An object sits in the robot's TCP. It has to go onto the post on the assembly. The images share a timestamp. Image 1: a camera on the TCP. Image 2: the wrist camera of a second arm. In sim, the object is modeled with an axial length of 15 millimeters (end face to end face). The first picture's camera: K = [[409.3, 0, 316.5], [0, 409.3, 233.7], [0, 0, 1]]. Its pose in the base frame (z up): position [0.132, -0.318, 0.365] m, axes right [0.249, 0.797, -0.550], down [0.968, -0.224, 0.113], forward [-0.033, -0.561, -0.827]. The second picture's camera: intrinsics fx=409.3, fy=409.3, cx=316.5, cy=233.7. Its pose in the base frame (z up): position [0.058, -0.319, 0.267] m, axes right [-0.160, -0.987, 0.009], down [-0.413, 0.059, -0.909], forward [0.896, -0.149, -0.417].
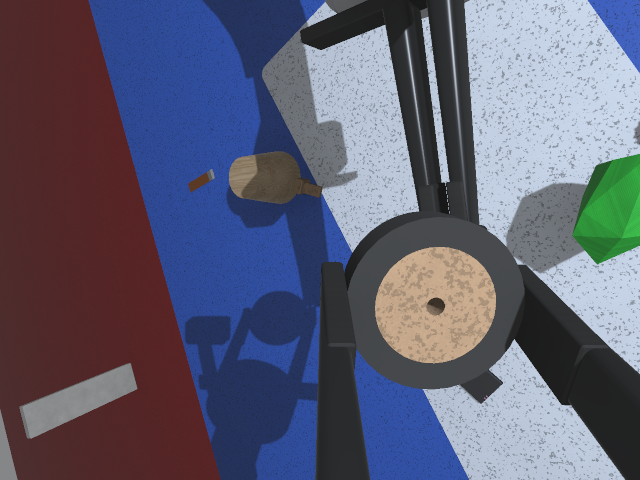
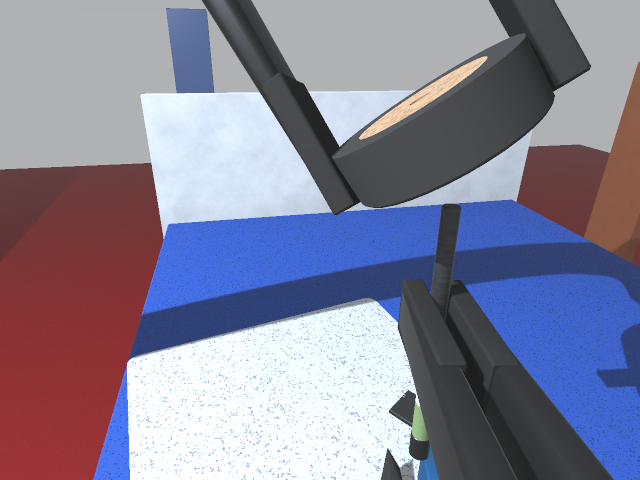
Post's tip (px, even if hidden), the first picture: [427, 276]
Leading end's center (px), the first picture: [420, 290]
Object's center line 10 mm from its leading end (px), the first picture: [430, 300]
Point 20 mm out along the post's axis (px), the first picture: [406, 294]
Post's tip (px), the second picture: [451, 205]
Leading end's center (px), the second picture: [448, 151]
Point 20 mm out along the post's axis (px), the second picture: [462, 126]
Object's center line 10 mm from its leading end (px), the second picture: [428, 116]
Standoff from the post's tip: 14 mm
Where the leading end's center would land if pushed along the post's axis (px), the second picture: [441, 205]
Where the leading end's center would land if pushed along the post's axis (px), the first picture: [434, 277]
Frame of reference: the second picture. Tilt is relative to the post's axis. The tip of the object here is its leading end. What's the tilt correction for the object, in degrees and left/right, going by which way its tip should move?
34° left
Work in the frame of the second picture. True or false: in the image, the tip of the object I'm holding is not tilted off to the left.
True
